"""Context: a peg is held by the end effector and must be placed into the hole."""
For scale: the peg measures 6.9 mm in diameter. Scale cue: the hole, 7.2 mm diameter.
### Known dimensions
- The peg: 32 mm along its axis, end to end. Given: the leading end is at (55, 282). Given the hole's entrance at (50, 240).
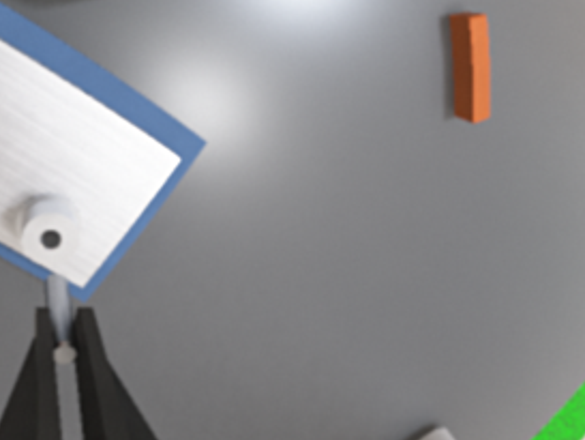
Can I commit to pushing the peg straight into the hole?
Yes. It's lined up and straight, so push it straight in.
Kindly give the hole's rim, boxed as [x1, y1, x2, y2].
[39, 230, 61, 249]
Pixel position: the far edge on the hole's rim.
(51, 249)
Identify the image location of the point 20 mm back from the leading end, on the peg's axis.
(60, 324)
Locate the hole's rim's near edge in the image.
(49, 230)
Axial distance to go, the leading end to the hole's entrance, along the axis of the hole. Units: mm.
26.7 mm
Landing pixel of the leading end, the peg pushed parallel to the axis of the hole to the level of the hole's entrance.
(50, 240)
